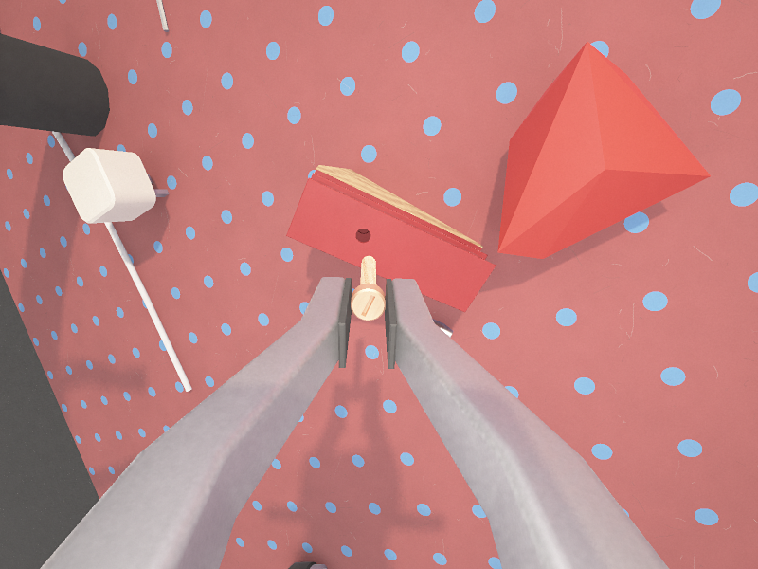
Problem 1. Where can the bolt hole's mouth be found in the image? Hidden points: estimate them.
[363, 235]
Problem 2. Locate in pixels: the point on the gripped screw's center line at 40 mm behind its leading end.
[368, 302]
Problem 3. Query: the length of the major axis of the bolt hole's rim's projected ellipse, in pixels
15 px
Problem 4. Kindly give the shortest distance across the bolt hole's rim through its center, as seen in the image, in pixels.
15 px
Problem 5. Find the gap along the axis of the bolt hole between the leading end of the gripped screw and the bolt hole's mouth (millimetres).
26.7 mm
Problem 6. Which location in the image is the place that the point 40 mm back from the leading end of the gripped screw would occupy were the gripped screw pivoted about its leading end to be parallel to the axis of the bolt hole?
[368, 307]
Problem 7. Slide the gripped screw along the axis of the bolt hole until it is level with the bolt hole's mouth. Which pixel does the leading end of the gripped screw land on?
[368, 241]
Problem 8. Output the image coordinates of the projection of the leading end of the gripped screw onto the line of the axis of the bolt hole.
[362, 255]
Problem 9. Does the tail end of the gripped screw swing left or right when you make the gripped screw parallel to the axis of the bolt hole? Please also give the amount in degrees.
0 degrees
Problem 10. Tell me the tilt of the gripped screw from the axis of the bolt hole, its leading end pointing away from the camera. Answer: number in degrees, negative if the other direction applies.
3
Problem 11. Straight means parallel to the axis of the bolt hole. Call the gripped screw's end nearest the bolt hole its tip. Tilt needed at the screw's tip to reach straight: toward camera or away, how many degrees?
Toward, 3°
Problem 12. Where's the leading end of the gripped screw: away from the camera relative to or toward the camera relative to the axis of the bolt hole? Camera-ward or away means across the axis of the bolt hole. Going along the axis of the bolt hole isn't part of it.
away
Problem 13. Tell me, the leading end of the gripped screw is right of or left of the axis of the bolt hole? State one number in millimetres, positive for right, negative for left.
2.8
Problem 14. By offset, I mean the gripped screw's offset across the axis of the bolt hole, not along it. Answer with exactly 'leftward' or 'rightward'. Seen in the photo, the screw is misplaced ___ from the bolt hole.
rightward
